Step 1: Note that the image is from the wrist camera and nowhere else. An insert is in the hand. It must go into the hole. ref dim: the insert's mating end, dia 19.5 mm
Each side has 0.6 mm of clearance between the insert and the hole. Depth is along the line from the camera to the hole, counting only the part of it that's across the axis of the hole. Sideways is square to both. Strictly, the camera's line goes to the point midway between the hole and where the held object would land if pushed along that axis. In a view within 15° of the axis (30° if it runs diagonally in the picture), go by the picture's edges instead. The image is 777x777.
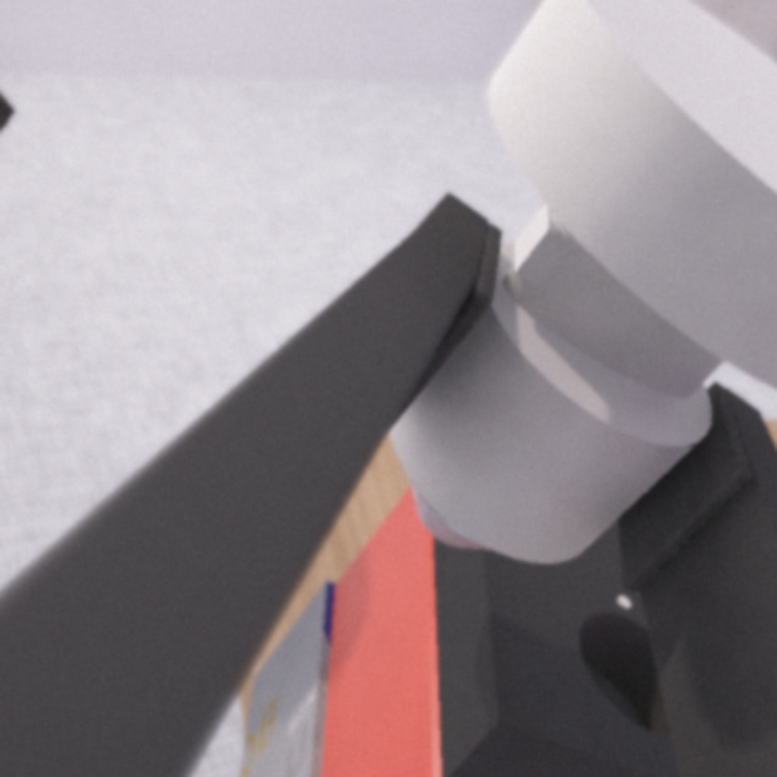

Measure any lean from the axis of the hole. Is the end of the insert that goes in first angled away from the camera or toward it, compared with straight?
away

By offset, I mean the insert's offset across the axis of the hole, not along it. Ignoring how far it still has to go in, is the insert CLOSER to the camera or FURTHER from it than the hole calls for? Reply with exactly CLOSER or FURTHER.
CLOSER

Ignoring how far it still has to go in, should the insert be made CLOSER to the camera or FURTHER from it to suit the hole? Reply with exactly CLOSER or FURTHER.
FURTHER

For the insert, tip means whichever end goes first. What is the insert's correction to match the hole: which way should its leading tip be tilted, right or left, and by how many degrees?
Right, 2 degrees

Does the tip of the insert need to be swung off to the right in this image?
Yes.

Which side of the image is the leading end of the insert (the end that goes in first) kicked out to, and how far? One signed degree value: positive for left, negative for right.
2°

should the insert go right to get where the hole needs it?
yes

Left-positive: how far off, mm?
31.6 mm
